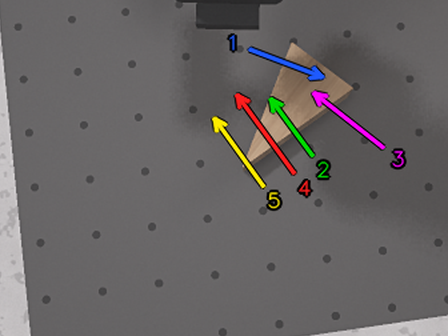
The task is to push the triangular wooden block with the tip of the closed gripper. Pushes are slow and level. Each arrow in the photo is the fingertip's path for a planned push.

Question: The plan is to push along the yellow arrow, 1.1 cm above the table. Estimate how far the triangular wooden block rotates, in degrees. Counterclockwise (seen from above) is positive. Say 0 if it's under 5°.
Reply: -43
